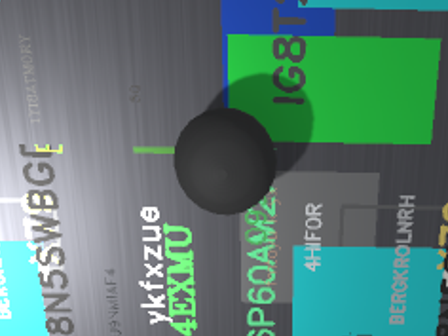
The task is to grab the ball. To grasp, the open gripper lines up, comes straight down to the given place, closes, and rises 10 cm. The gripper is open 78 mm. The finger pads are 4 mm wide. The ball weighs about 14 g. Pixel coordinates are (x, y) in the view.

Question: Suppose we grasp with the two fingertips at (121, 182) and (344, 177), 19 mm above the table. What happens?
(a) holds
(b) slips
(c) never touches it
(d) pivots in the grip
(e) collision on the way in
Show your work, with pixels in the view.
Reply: Way in: clear.
The fingers overlap it by 16 mm from their tips.
Width at the pads: 33 mm
Once gripped, the pads press on it about 15° from head-on.
Weight: about 14 g
Center of mass: (225, 162), 6 mm horizontally from the middle of where it's gripped
The pads can hold that.
Answer: a
